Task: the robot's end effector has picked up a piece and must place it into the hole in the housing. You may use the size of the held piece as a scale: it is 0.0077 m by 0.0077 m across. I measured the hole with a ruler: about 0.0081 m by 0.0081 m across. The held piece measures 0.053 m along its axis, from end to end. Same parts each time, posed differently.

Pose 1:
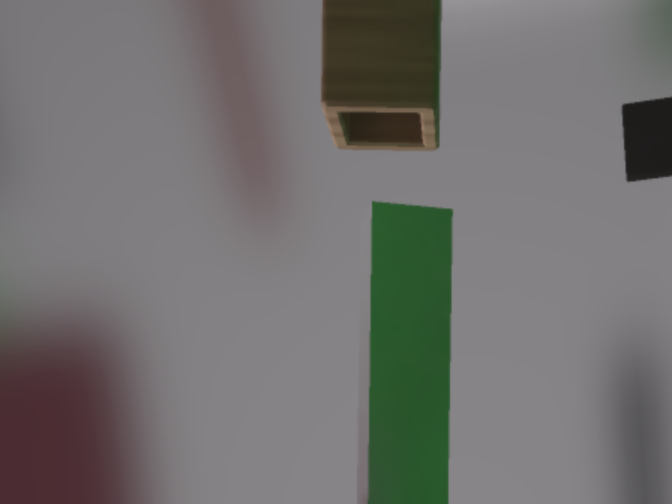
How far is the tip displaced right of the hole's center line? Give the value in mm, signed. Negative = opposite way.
+2.4

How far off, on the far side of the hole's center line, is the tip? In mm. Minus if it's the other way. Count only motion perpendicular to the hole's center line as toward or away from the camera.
-8.2

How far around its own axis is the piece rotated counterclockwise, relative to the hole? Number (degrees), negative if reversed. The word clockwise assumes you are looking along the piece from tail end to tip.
-14

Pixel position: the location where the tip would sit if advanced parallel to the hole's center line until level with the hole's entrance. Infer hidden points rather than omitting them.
[406, 96]

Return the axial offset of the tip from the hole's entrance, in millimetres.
11.7 mm

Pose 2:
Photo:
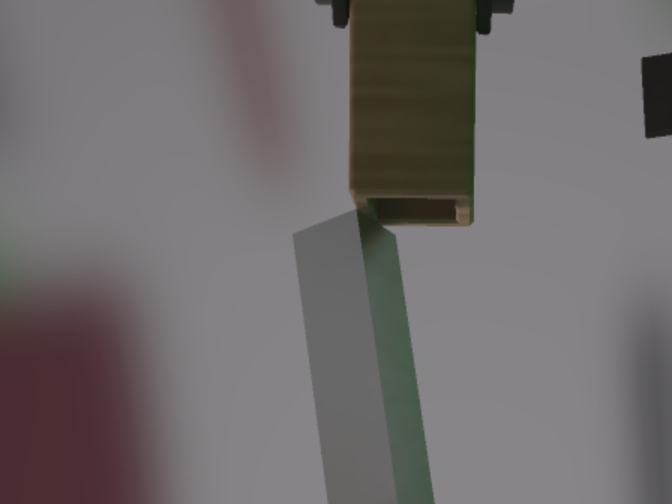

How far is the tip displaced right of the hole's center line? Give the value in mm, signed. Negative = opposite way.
-7.0

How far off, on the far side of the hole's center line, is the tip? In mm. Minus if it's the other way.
+4.5

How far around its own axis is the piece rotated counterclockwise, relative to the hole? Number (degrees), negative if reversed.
+25

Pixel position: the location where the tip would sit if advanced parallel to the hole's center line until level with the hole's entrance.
[345, 220]

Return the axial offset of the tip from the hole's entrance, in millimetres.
1.4 mm

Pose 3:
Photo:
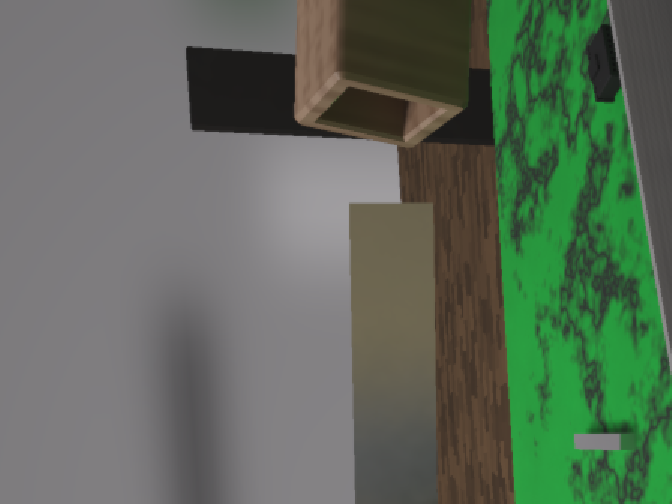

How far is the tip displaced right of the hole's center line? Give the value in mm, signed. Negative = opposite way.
+1.4

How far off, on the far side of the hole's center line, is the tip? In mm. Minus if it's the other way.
+9.2

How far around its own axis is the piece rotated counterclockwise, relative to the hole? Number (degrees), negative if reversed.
+24

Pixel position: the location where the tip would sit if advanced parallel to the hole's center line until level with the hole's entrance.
[393, 155]

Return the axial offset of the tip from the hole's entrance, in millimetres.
5.6 mm

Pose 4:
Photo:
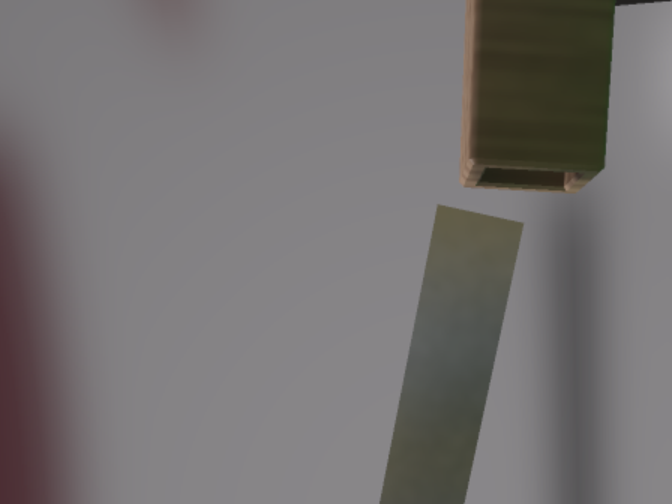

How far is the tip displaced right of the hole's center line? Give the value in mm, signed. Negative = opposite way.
-4.1

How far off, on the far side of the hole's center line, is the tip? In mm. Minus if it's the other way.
0.0

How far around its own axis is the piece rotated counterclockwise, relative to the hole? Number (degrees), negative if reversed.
+5

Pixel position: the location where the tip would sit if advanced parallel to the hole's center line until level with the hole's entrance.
[482, 178]

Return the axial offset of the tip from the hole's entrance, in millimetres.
3.6 mm

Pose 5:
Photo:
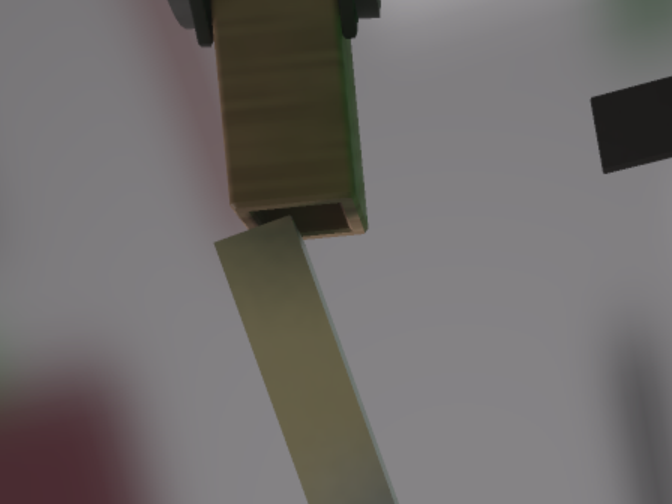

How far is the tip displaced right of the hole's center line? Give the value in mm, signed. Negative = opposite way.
-4.3

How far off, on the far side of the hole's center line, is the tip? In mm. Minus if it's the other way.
+1.7

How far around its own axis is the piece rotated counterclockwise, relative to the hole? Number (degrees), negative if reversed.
-1

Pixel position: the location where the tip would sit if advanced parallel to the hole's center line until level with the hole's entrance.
[259, 229]

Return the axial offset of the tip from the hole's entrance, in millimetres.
1.2 mm

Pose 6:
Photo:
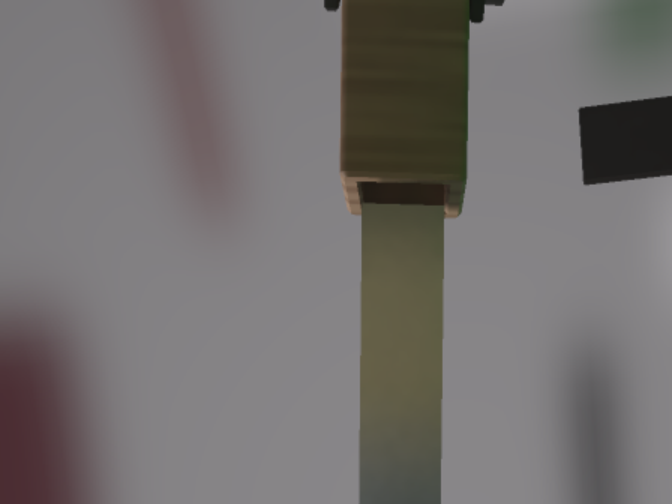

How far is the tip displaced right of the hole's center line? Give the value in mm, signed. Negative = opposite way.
0.0

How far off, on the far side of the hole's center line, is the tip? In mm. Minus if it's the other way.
0.0

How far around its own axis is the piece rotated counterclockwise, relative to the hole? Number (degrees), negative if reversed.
0

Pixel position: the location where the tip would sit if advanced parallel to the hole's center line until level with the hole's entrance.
[404, 198]

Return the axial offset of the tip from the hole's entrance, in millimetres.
1.8 mm

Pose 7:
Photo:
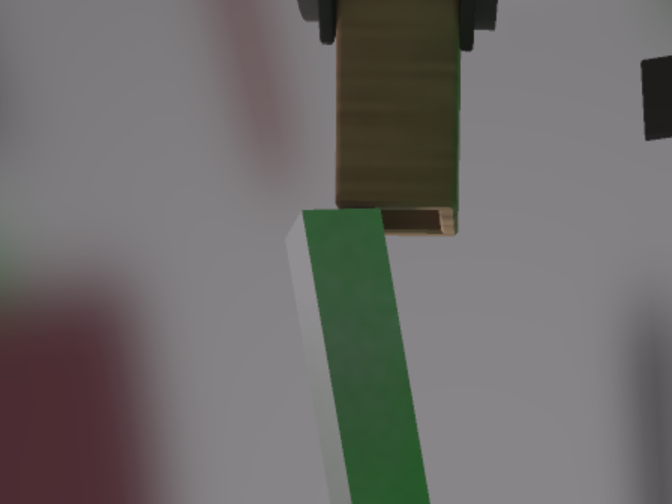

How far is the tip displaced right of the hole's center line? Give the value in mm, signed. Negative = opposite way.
-6.8

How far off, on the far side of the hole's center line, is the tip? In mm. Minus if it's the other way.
-2.7

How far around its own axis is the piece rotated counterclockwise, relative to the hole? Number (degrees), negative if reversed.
-23

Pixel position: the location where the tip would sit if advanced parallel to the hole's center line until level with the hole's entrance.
[331, 211]

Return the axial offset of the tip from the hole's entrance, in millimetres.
1.2 mm

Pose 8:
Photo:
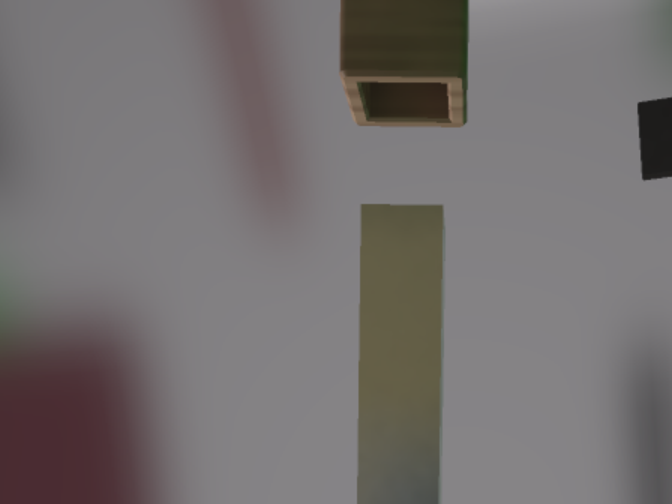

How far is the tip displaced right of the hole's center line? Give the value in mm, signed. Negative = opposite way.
0.0

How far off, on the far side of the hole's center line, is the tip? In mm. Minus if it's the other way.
0.0

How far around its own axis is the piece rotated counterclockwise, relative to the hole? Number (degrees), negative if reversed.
0

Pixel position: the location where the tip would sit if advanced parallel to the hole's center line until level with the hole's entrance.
[406, 103]

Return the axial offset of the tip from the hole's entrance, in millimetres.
11.1 mm
